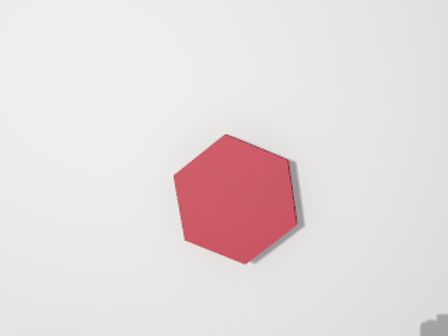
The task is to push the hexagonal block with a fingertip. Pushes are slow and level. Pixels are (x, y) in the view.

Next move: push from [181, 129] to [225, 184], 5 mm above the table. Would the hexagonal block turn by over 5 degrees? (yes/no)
no
